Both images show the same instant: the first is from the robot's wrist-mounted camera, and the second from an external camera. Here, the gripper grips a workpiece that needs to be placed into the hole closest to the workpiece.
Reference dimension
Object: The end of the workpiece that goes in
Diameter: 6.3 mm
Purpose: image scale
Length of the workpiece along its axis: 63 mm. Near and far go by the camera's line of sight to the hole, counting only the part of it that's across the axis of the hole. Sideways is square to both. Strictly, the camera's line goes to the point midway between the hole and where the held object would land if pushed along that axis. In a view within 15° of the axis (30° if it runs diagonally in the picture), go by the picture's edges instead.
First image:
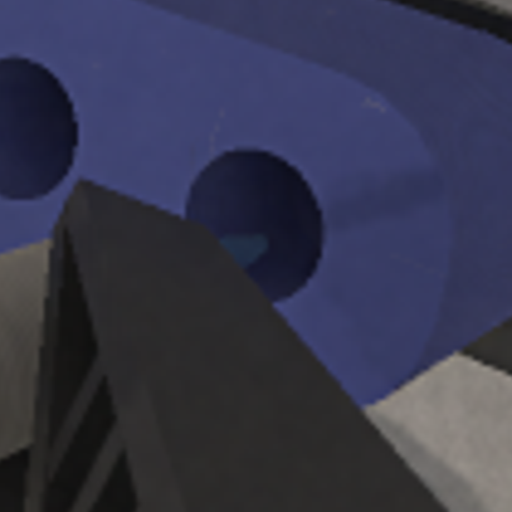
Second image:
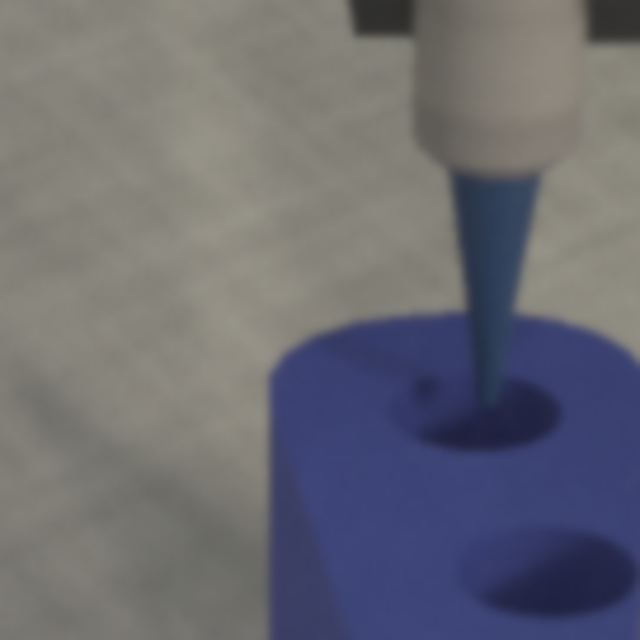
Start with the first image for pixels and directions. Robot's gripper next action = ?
It's lined up and straight, so slide it straight in.
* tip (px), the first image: (259, 243)
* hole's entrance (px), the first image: (253, 226)
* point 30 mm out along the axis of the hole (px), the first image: (23, 315)
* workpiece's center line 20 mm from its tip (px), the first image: (119, 303)
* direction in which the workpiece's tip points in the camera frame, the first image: [0.51, 0.00, 0.86]
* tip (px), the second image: (487, 401)
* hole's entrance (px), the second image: (475, 411)
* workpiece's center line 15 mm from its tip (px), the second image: (494, 183)
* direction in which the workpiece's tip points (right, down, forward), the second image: [-0.01, 0.81, 0.58]
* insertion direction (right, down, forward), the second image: [-0.01, 0.81, 0.59]
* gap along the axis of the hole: 0.2 mm
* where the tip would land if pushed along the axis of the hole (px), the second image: (487, 403)
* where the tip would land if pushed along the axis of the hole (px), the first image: (260, 243)
